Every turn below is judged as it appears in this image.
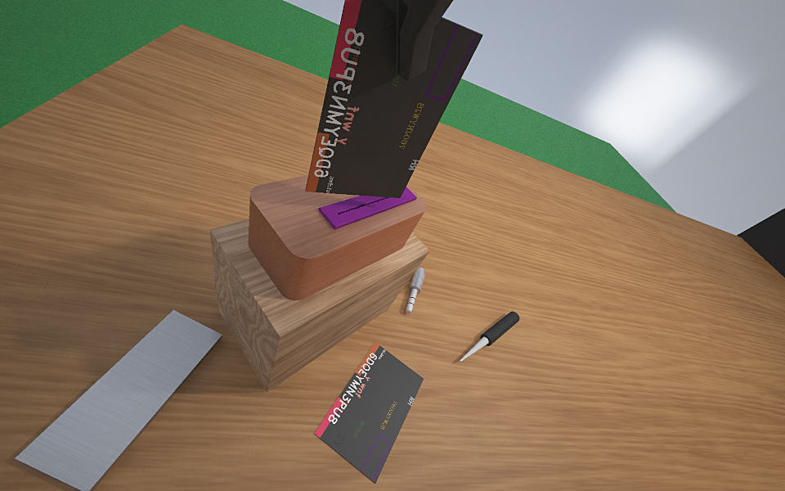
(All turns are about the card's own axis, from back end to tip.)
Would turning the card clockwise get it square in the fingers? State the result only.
no
